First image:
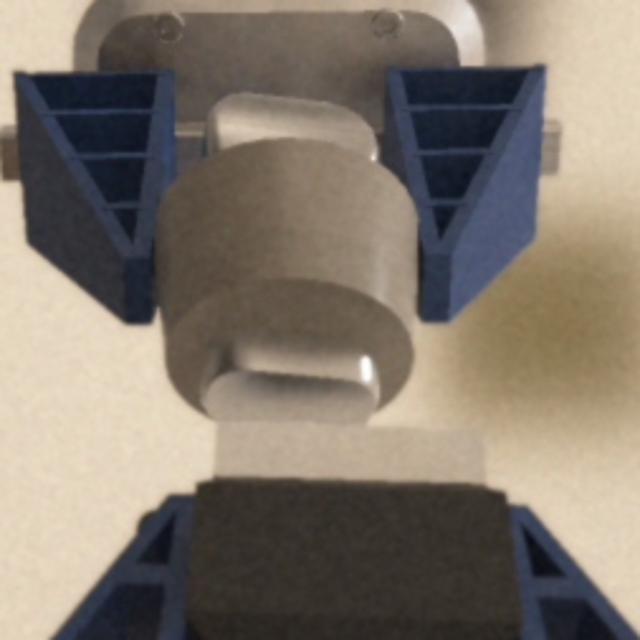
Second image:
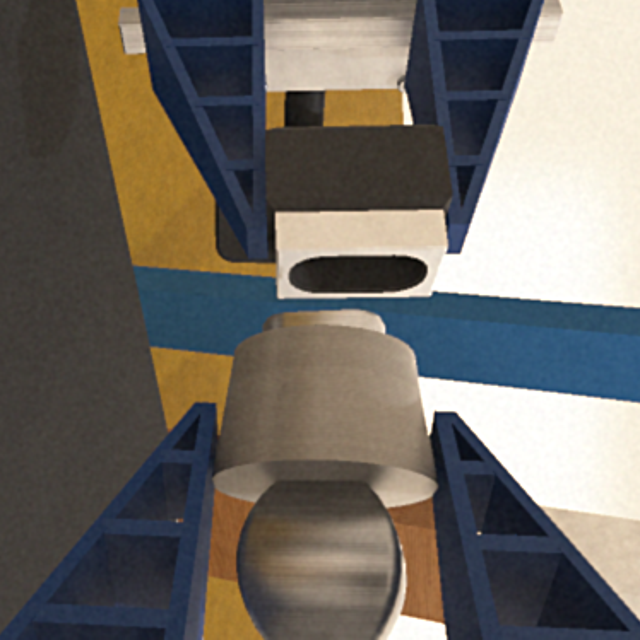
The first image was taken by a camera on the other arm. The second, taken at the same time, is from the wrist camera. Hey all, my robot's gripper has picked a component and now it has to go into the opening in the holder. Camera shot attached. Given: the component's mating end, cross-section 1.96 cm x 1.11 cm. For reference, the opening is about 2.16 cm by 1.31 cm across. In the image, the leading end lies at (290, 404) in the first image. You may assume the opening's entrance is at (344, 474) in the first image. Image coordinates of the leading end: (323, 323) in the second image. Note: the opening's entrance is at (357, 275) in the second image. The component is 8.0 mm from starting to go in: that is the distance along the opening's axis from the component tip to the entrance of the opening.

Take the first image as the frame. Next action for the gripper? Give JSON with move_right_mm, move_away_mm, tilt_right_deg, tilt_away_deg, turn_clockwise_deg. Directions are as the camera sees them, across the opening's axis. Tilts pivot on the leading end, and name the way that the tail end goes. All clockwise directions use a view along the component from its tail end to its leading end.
{"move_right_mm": 5.9, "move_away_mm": 1.5, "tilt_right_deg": 3, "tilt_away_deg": 0, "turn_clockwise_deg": 10}

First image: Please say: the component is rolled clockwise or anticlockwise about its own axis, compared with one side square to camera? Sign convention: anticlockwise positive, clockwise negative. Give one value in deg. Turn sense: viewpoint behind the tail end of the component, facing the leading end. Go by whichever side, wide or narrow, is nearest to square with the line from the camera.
+11

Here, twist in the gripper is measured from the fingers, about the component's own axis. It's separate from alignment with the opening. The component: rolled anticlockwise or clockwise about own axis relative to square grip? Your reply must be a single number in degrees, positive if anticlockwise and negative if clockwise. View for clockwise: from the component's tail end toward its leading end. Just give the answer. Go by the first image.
+10

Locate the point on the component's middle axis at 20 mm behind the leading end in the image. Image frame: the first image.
(286, 271)

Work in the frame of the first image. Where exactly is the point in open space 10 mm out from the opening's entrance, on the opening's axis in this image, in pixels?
(343, 399)

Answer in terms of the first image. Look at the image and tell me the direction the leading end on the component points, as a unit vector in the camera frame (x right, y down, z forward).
[0.00, 0.69, -0.72]

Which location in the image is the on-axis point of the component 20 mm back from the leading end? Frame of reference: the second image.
(323, 447)

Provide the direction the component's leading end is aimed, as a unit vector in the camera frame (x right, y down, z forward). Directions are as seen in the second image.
[0.05, -0.87, 0.50]

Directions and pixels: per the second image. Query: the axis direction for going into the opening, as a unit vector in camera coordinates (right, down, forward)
[0.00, -0.86, 0.51]

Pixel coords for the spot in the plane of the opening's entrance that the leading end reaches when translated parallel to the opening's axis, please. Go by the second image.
(321, 279)

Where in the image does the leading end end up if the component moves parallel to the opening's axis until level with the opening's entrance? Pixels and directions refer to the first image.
(288, 465)

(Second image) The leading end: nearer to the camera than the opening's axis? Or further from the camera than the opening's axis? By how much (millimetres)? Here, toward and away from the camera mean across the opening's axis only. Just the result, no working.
further, 0.9 mm
